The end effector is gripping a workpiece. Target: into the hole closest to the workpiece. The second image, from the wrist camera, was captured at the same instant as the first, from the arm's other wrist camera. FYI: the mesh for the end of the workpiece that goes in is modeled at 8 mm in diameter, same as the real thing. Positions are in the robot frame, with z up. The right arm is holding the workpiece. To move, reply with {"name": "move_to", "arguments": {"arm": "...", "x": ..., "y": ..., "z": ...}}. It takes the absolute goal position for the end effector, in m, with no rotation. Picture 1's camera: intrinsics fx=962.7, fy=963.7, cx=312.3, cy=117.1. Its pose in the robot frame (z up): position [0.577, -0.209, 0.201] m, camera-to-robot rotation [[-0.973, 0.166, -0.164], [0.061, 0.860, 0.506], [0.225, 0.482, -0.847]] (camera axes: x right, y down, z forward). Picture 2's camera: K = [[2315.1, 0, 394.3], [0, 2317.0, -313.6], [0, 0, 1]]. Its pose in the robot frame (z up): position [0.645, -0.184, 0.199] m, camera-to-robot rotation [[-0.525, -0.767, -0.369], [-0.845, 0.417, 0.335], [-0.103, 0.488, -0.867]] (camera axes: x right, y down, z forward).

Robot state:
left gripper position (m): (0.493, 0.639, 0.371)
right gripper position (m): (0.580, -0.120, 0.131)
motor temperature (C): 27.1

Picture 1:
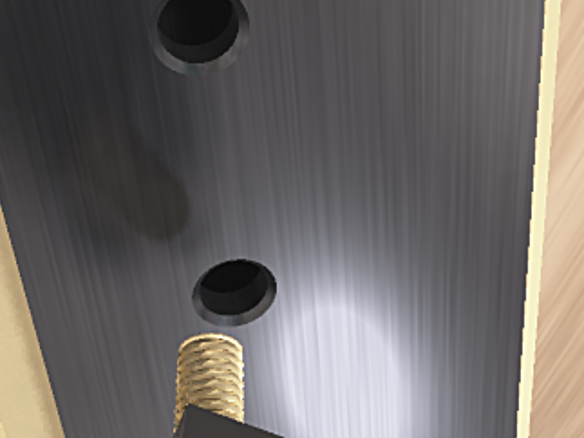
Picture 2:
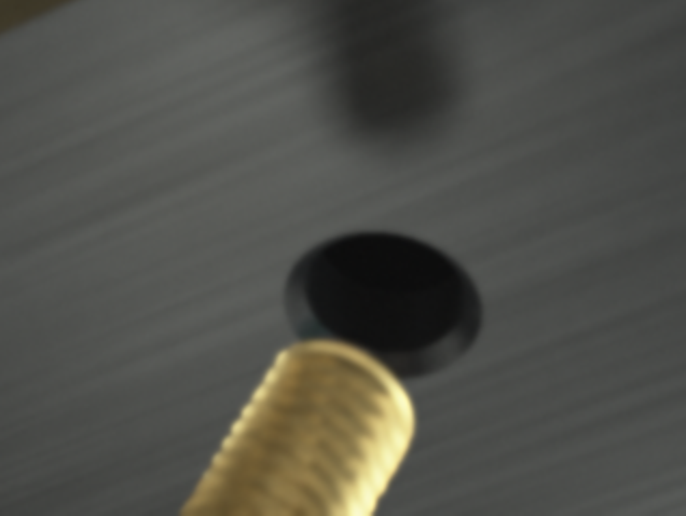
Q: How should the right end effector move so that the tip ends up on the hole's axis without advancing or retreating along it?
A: {"name": "move_to", "arguments": {"arm": "right", "x": 0.575, "y": -0.118, "z": 0.131}}
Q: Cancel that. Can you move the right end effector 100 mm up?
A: {"name": "move_to", "arguments": {"arm": "right", "x": 0.580, "y": -0.120, "z": 0.231}}
